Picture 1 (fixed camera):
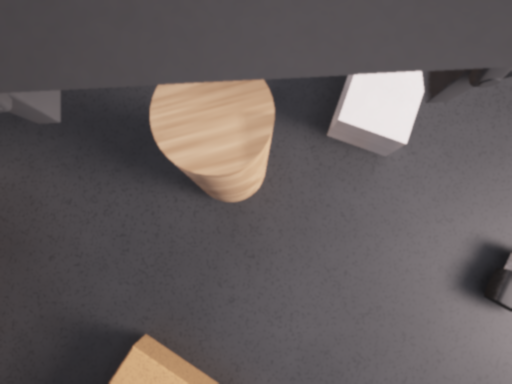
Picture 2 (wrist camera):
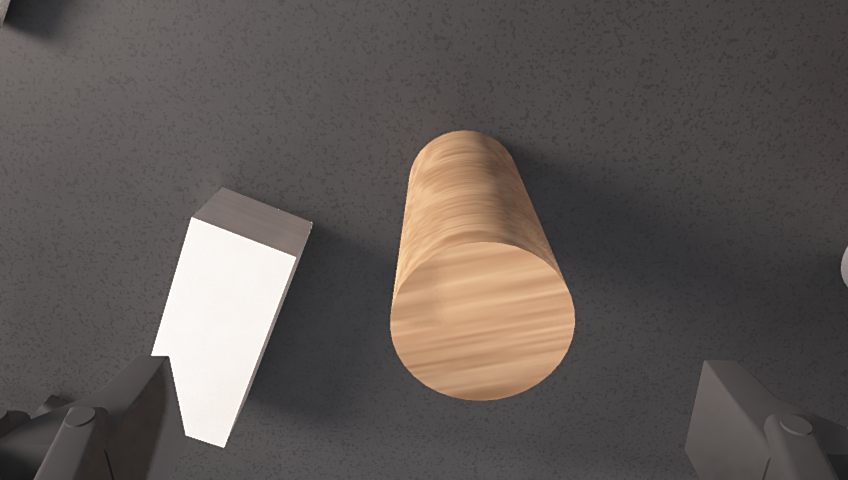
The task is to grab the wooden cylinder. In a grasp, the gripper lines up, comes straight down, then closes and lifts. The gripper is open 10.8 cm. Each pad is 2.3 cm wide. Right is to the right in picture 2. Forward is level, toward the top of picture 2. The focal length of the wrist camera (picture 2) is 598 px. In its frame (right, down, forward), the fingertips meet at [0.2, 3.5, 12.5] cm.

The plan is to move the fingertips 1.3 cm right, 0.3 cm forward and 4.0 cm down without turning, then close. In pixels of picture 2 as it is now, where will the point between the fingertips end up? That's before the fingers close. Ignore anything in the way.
[484, 299]

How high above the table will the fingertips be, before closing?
9.9 cm

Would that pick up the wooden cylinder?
Yes

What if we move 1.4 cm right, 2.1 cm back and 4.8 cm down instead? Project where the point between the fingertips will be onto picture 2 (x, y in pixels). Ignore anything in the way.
[481, 358]

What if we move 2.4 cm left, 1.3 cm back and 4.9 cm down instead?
[351, 330]

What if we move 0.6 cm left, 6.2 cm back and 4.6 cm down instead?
[414, 465]

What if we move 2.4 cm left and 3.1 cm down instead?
[343, 324]
